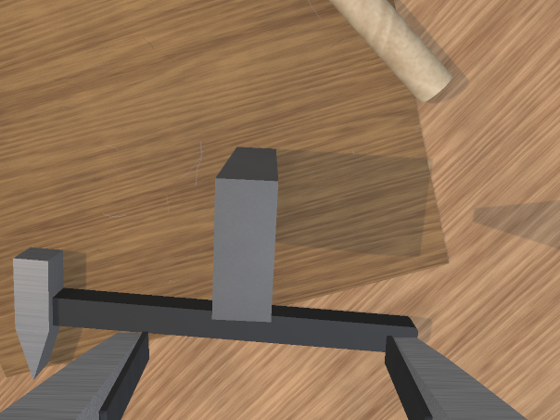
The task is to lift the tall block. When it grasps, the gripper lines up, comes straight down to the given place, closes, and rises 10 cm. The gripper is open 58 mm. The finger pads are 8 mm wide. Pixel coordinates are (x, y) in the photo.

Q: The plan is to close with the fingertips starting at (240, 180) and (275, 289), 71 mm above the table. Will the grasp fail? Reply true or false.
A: true
